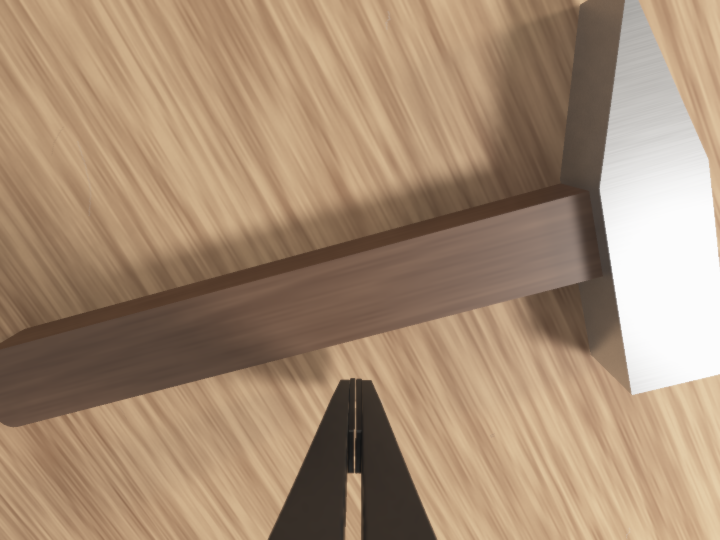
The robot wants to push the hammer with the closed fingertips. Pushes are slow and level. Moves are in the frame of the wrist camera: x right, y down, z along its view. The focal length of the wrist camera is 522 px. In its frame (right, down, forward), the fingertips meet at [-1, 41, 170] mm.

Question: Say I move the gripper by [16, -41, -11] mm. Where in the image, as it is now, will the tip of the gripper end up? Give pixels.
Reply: [408, 271]

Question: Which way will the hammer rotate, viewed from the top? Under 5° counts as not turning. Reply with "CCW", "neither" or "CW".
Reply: CW
